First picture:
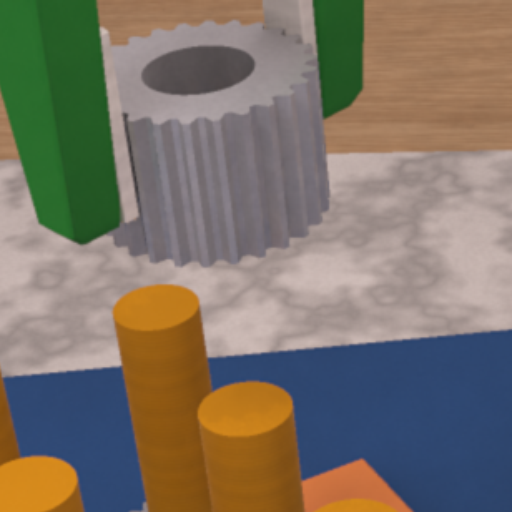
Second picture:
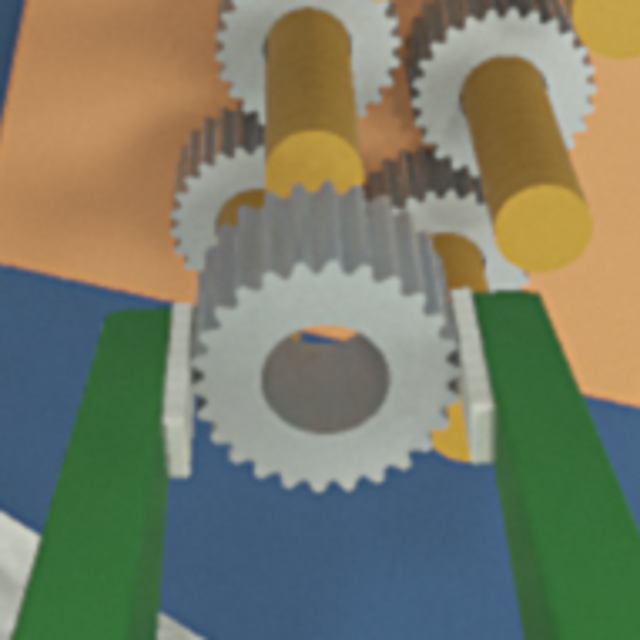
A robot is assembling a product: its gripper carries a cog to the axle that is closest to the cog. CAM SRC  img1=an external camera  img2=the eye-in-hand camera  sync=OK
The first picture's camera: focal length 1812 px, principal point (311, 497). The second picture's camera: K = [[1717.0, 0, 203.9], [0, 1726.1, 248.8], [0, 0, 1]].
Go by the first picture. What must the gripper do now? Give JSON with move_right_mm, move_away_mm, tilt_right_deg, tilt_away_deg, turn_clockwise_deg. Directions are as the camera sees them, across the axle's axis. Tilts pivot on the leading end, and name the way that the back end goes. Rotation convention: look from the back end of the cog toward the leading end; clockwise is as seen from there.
{"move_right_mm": 0.2, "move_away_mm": 0.1, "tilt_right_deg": 0, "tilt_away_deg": 0, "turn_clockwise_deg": 0}
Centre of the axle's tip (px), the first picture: (245, 408)
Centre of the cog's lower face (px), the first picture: (216, 208)
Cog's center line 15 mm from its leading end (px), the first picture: (200, 87)
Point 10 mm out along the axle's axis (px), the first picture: (236, 340)
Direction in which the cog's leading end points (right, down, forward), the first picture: [0.09, 0.79, 0.61]
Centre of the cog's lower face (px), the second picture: (320, 293)
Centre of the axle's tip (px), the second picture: (313, 176)
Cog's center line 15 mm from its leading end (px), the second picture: (324, 368)
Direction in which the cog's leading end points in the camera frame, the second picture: [0.03, -0.47, 0.88]
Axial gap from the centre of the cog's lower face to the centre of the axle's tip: 28 mm
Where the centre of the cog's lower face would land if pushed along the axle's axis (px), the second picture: (315, 176)
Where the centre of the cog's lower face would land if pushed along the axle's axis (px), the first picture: (243, 409)
